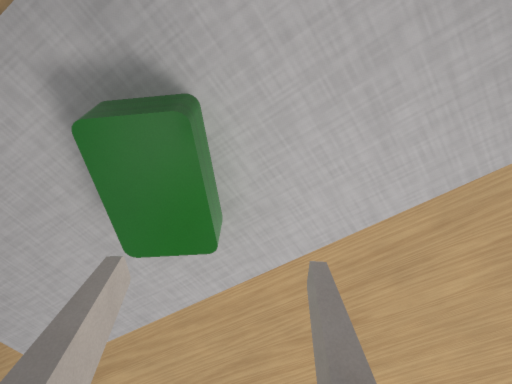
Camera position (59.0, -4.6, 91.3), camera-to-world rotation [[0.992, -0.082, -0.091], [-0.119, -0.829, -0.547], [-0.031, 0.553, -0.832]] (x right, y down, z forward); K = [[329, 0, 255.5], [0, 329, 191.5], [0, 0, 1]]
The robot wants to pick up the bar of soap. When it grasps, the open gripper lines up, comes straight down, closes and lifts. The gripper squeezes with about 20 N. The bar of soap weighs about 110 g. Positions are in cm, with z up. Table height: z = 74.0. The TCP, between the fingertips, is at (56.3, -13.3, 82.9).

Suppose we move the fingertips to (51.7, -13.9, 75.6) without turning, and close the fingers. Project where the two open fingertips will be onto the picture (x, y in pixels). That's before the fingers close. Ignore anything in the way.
(100, 184) and (214, 187)

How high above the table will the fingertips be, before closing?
1.6 cm

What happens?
It's held firmly, and lifts cleanly.

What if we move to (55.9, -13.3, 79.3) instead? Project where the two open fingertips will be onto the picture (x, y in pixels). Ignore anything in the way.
(147, 209) and (291, 212)
